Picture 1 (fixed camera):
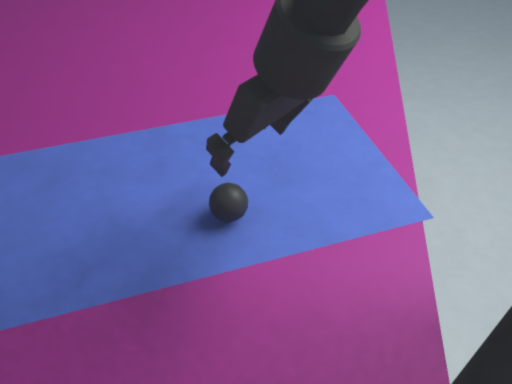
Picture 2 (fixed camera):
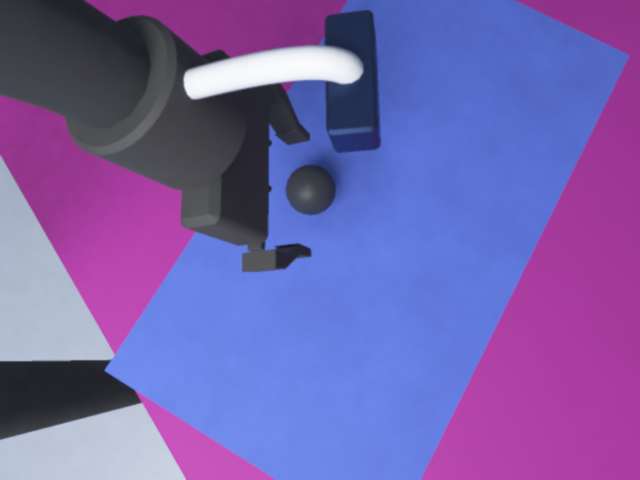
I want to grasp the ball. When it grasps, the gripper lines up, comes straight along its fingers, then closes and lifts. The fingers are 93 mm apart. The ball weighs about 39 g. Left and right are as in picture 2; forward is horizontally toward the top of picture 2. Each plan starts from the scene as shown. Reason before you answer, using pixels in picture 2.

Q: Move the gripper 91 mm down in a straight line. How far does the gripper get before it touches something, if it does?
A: Path of the gripper's tip: (299, 195) to (302, 223)
Height above the table: 99 mm to 8 mm
After 58 mm, a finger hits the ball at (298, 168).
Answer: About 58 mm

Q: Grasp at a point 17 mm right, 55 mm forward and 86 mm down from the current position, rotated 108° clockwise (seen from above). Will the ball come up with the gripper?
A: Open fingertips: (276, 157) and (362, 183)
Their height above the table: 13 mm
Way in: clear.
The fingers overlap it by 16 mm from their tips.
They meet a corner or a slope.
That's too steep for friction to hold.
Answer: No.
